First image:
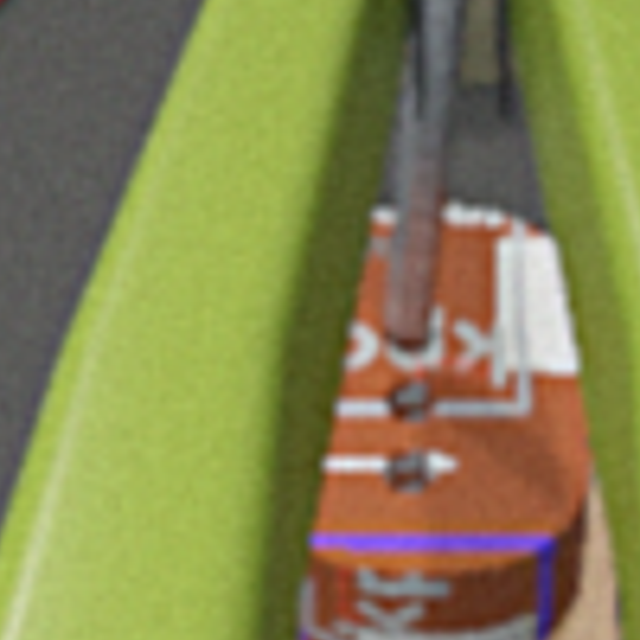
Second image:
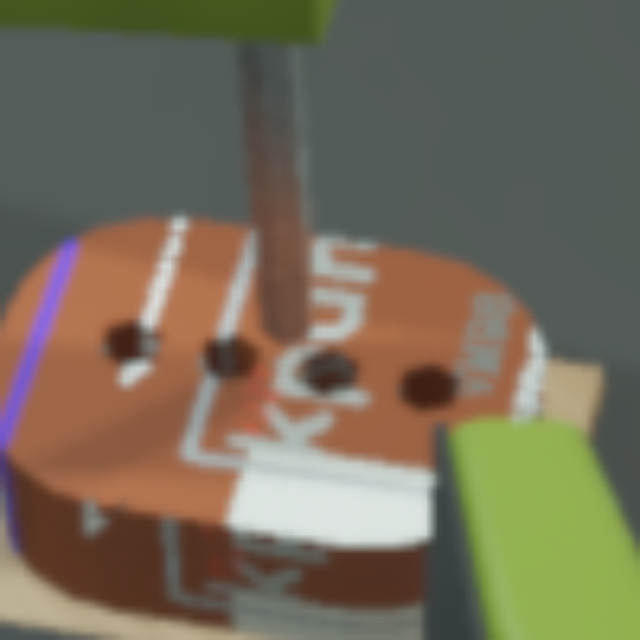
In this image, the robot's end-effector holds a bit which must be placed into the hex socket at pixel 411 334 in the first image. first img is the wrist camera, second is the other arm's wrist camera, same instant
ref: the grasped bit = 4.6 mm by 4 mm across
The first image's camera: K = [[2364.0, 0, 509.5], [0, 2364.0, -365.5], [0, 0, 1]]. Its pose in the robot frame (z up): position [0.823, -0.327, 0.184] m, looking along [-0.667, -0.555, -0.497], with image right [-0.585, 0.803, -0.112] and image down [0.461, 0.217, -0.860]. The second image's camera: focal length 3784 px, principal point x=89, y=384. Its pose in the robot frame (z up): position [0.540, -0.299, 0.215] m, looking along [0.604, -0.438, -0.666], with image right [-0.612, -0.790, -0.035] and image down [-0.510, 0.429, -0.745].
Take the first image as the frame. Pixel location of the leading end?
x=408, y=325

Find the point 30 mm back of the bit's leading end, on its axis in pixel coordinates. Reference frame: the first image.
x=433, y=76

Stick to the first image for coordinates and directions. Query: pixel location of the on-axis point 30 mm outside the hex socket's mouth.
x=413, y=91

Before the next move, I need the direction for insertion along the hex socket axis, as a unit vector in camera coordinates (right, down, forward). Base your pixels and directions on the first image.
[-0.02, 0.87, 0.50]

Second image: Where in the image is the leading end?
x=288, y=326

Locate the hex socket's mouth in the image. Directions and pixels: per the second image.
x=328, y=372

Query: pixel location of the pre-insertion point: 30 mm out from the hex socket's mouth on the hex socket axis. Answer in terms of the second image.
x=318, y=104

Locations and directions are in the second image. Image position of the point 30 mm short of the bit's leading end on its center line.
x=270, y=73

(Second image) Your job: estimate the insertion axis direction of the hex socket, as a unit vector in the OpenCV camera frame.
[0.07, 0.65, 0.76]

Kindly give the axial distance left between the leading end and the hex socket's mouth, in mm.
4.5 mm

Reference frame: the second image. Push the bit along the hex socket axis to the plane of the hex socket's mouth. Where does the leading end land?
x=289, y=364

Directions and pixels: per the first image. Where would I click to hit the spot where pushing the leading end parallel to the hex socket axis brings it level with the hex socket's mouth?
x=408, y=360

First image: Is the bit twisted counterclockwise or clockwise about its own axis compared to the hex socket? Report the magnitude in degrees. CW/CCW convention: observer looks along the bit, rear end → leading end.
Hard to tell from this view: probably between 25 deg clockwise and 6 deg counterclockwise. A closer look or another angle would help.

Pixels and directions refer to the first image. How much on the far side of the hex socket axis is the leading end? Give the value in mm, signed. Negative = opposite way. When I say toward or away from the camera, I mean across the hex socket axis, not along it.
-3.2

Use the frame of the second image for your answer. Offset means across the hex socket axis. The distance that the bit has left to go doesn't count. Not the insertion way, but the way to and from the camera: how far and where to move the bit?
1.1 mm closer to the camera

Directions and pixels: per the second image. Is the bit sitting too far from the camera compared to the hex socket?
Yes
